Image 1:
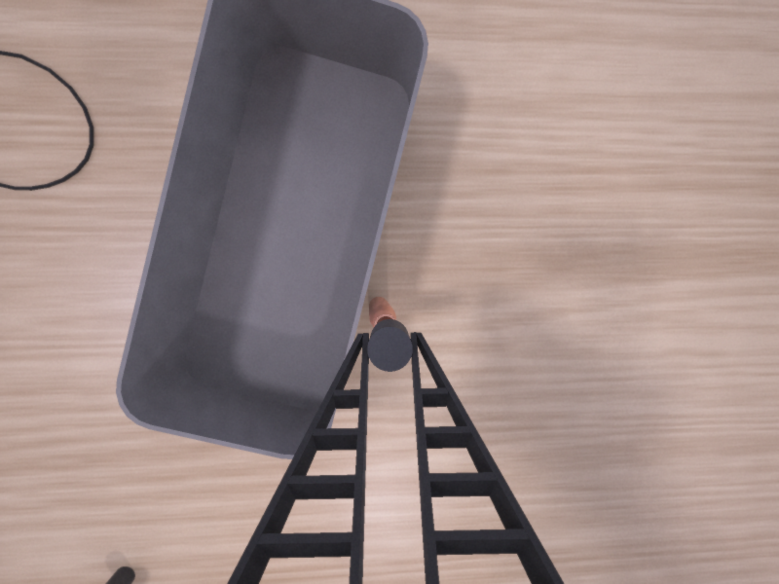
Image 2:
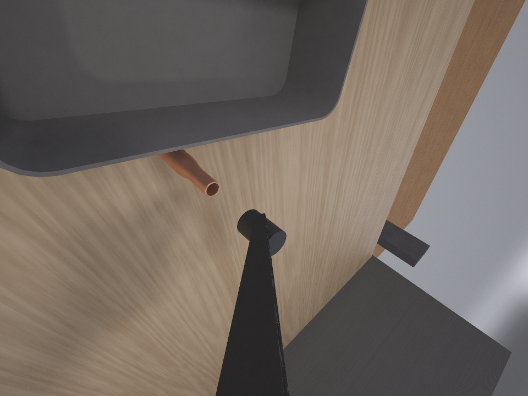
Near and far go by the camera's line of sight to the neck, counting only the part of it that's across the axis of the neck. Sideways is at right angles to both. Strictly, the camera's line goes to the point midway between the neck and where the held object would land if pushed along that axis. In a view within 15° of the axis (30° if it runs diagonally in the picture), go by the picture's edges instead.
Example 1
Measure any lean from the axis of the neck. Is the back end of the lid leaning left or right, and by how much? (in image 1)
Left, 3°
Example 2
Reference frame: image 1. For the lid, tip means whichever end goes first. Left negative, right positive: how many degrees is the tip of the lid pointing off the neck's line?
3°
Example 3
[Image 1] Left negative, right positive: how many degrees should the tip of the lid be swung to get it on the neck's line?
-3°
